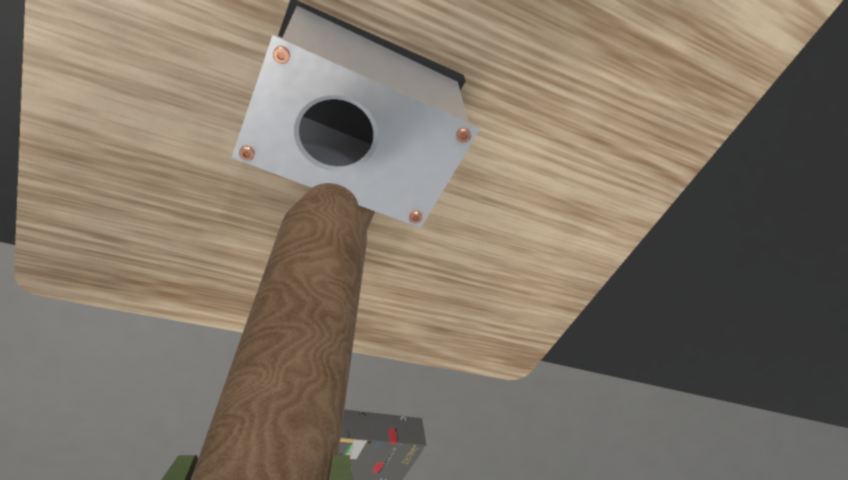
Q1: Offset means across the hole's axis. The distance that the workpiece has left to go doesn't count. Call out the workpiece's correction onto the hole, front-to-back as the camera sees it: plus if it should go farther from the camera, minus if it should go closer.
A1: -11.8 mm
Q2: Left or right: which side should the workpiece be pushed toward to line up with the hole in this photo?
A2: left
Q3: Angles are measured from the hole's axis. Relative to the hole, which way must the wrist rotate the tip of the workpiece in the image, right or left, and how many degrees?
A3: Left, 3 degrees
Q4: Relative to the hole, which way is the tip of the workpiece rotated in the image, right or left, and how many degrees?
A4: Right, 3 degrees
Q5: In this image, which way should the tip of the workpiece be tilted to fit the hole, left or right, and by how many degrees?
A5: Left, 3 degrees
